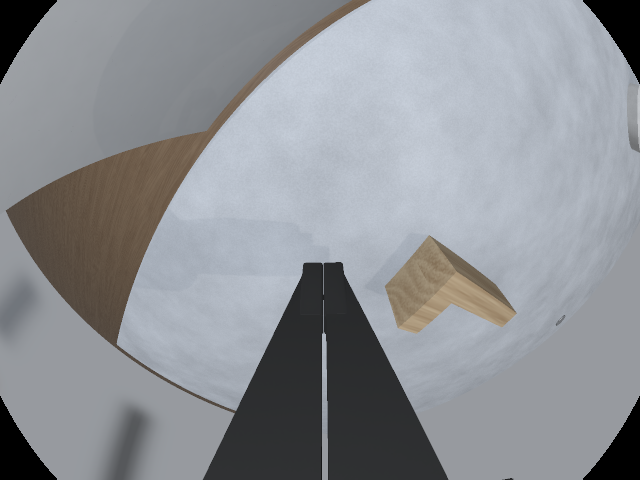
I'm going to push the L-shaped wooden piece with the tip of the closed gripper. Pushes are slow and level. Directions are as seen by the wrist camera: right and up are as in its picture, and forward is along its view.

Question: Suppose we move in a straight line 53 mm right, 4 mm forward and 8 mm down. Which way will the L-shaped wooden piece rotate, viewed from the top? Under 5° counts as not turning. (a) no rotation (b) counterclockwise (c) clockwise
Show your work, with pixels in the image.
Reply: The push goes from (323, 272) to (418, 283).
In the image, it goes mostly right.
The center of mass is at (462, 289).
The push's line passes through the center of mass.
Pushing right, through the center of mass, slides it with almost no turn.
Answer: a

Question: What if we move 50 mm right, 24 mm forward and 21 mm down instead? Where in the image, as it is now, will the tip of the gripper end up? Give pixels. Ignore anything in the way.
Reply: (399, 298)
